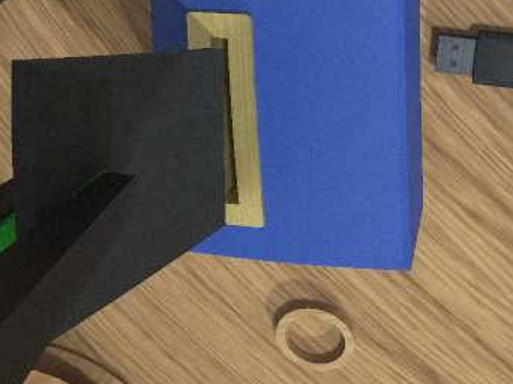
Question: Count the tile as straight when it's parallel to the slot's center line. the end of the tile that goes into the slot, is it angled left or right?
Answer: right

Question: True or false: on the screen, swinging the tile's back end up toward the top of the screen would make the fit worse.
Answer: True

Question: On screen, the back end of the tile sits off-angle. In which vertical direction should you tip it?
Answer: Down

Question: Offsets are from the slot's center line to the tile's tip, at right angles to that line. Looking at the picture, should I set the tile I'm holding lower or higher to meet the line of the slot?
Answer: higher

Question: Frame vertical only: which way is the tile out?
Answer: Toward the bottom

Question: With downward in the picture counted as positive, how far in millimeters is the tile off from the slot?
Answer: +2 mm
